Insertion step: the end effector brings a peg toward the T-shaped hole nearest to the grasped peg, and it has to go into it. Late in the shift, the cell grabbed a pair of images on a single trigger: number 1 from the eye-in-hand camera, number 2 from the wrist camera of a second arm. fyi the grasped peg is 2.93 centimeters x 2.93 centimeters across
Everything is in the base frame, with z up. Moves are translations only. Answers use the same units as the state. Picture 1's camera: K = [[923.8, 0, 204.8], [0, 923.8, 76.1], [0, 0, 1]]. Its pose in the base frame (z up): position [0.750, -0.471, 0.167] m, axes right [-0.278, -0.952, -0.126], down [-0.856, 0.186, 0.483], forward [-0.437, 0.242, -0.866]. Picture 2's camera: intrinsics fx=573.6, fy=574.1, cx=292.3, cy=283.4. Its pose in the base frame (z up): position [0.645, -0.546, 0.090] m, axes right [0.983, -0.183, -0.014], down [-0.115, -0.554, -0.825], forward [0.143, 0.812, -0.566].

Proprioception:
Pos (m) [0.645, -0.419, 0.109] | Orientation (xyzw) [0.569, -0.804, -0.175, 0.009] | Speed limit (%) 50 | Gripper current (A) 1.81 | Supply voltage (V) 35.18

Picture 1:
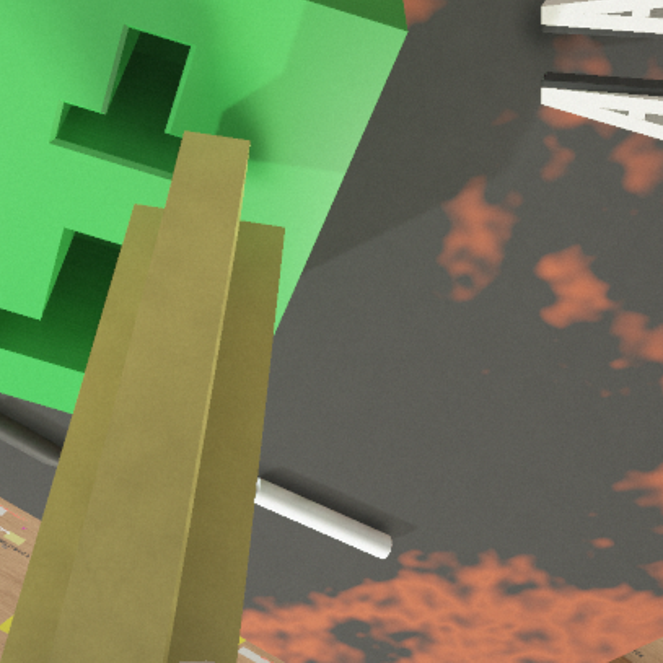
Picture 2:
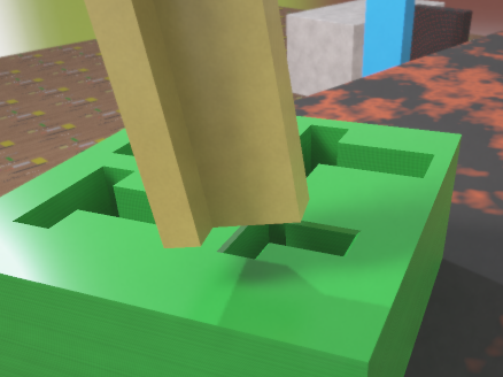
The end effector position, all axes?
[0.645, -0.419, 0.109]
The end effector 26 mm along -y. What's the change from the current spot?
[0.000, -0.026, 0.000]
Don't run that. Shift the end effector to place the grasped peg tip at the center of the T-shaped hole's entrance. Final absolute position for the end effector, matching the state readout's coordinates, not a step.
[0.660, -0.407, 0.096]
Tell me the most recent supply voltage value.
35.18 V
